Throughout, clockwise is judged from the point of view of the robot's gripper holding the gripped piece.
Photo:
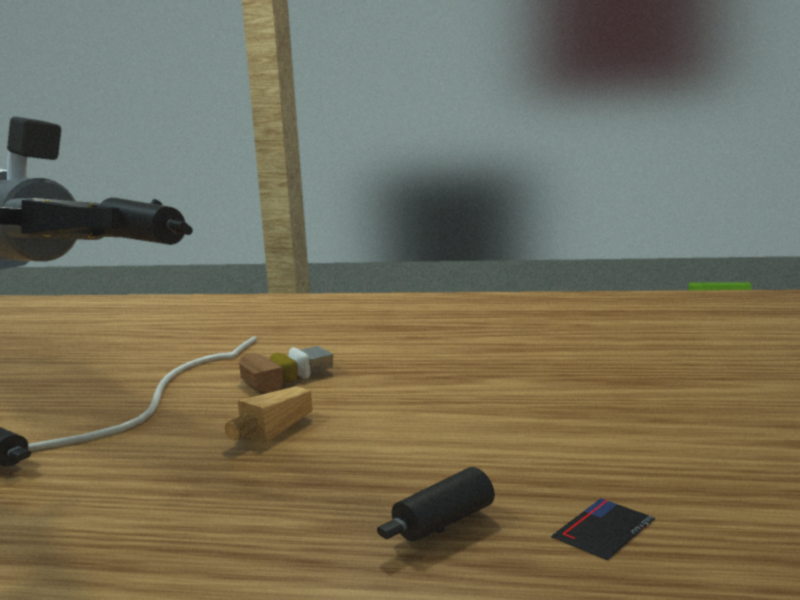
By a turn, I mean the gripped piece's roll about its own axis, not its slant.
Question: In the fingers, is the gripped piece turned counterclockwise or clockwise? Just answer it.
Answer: Counterclockwise
